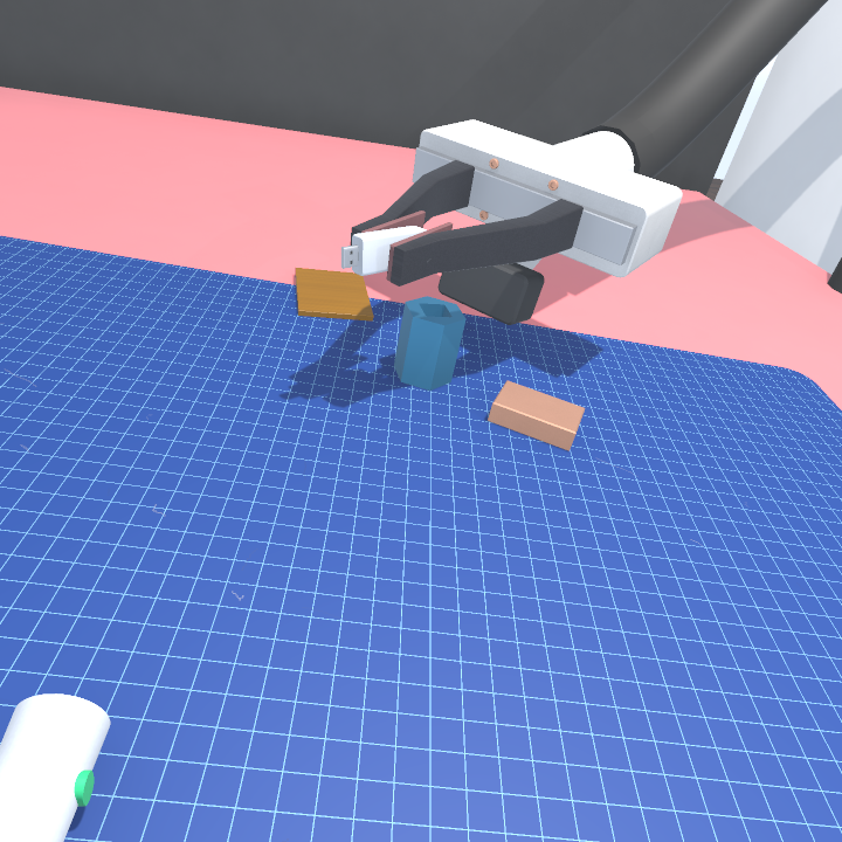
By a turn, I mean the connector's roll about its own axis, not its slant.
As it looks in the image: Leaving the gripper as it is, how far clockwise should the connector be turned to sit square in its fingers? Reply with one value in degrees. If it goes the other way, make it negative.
8.6
